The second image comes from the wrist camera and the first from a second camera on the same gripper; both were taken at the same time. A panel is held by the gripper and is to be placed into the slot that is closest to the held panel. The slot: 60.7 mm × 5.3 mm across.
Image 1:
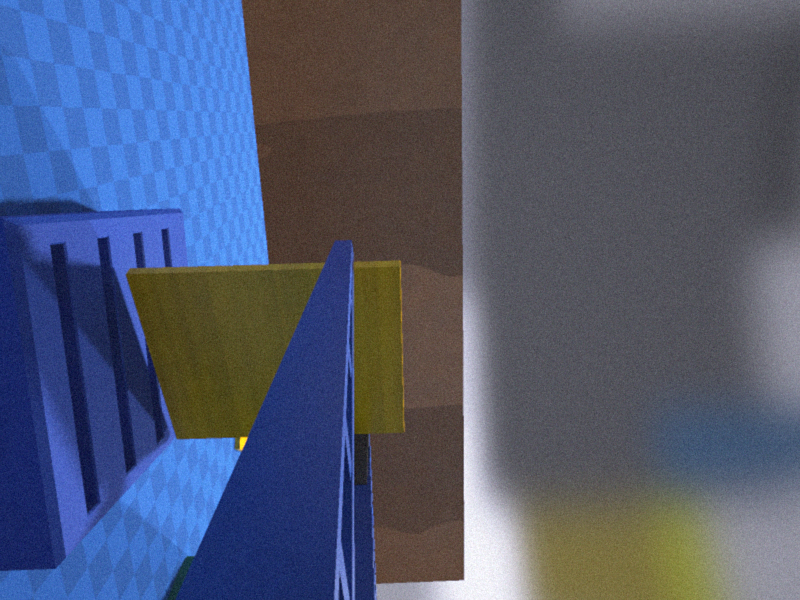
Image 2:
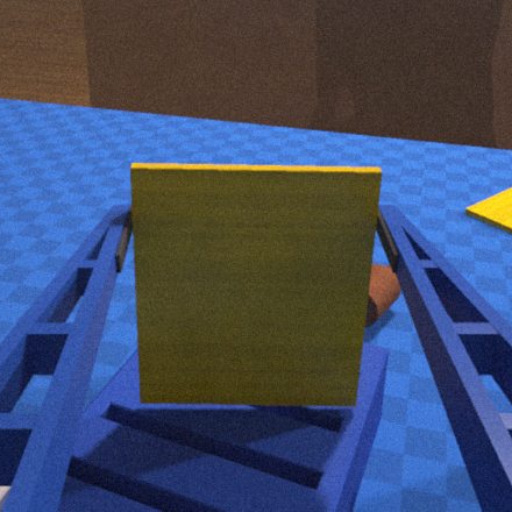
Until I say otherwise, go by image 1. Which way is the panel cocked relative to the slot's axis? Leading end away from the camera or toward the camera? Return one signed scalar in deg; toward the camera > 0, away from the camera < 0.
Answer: 0
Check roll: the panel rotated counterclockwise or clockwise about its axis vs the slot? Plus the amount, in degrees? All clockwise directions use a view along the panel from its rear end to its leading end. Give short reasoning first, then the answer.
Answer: Across its leading end, its midline runs from (127, 271) to (177, 435)
Matched to the slot, that would run from (144, 257) to (164, 458)
So it's rolled about 23° counterclockwise
Answer: counterclockwise, 23 deg
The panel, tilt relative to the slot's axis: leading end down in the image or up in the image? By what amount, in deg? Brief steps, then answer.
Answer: Leading end at (154, 361)
50 mm back along its center line: (332, 356)
If it were straight, that would be at (332, 354)
The difference has a component of 1.6 px down in the image
At about 3.57 px/mm, that's 1.6 / 3.57 = 0.4 mm
Its rear end leans asin(0.4 / 50) = 0° that way
Answer: 0 deg
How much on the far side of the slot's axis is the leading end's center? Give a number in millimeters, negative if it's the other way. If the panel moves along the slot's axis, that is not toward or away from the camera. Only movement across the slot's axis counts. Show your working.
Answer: Image 1: leading end at (154, 361), slot at (149, 339)
Image 2: leading end at (248, 401), slot at (235, 393)
Let g be the gap along the axis, d the offset away from image 1's camera, and s the offset downward in image 1
s ≈ 6.3 mm
In image 1 it looks 1.2 mm out along the axis: 0.92 g + 0.39 d - 0.01 s = 1.2
In image 2 it looks 3.5 mm across the axis (right is positive): 0.59 d + 0.81 s = 3.5
Solving: g = 2.5 mm, d = -2.7 mm
Answer: -2.7
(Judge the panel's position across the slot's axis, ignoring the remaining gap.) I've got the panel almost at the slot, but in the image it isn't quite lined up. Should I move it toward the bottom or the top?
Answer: top
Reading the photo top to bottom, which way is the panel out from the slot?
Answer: Toward the bottom
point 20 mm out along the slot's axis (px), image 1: (219, 336)
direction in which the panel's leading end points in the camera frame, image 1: [-1.00, 0.03, -0.01]
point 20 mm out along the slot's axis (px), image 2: (235, 335)
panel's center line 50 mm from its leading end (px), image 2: (253, 241)
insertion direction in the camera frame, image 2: [-0.01, 0.92, 0.39]
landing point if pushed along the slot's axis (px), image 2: (247, 408)
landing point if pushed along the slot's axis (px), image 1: (145, 361)
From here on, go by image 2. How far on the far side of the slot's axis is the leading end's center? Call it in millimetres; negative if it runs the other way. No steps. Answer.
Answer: -5.9
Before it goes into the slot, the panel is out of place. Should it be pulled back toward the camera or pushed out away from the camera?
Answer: Pushed out
